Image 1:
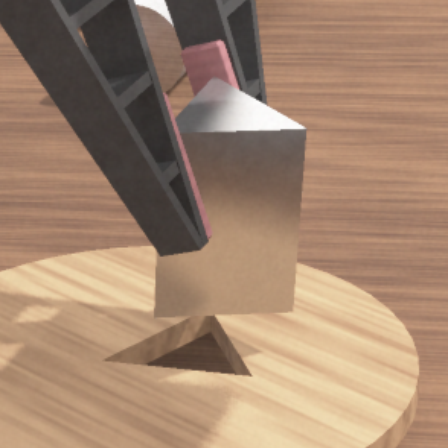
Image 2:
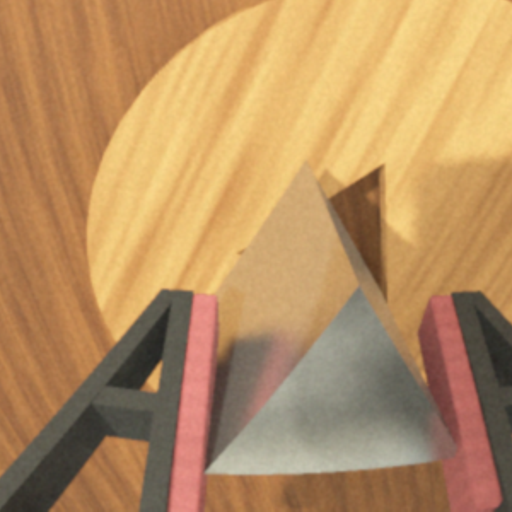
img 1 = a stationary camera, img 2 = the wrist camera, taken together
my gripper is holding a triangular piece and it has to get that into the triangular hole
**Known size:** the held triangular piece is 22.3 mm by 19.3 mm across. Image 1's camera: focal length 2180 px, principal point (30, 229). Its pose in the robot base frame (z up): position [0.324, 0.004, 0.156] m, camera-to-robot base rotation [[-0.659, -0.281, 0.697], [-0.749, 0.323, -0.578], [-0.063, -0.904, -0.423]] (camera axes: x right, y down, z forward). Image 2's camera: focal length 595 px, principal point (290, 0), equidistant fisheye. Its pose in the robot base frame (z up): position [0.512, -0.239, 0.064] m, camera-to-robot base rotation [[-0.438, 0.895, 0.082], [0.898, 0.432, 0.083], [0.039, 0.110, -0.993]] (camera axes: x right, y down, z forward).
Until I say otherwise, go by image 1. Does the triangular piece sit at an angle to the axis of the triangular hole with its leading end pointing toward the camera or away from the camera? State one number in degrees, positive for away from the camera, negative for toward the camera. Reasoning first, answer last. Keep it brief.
Leading end at (217, 294)
30 mm back along its center line: (226, 128)
If it were straight, that would be at (212, 122)
The difference has a component of 5.7 px toward the camera
At about 2.47 px/mm, that's 5.7 / 2.47 = 2.3 mm
Its back end leans asin(2.3 / 30) = 4° that way, so its leading end points away from the camera
Answer: +4

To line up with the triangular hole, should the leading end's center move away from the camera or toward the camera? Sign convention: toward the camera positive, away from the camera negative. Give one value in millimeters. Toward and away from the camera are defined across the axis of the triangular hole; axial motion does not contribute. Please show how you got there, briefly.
Image 1: leading end at (217, 294), triangular hole at (187, 347)
Image 2: leading end at (301, 253), triangular hole at (336, 245)
Let g be the gap along the axis, d the offset away from image 1's camera, and s the offset to the right in image 1
s ≈ 5.0 mm
In image 1 it looks 8.5 mm out along the axis: 0.88 g + 0.47 d = 8.5
In image 2 it looks -4.6 mm across the axis (right is positive): -0.99 d - 0.12 s = -4.6
Solving: g = 7.5 mm, d = 4.0 mm
Answer: +4.0

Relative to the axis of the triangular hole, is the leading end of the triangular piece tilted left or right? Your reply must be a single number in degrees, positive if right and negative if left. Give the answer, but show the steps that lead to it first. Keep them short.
Leading end at (217, 294)
30 mm back along its center line: (226, 128)
If it were straight, that would be at (212, 122)
The difference has a component of 13.7 px right
At about 6.48 px/mm, that's 13.7 / 6.48 = 2.1 mm
Its back end leans asin(2.1 / 30) = 4° that way, so its leading end points left
Answer: -4

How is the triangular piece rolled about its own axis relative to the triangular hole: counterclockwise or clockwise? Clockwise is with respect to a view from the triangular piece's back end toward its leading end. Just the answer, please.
counterclockwise
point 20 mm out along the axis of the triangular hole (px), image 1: (183, 235)
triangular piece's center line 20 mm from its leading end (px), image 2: (322, 336)
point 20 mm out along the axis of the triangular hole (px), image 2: (356, 330)
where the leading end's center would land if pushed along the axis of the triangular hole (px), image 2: (298, 226)
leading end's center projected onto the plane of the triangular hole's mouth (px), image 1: (218, 334)
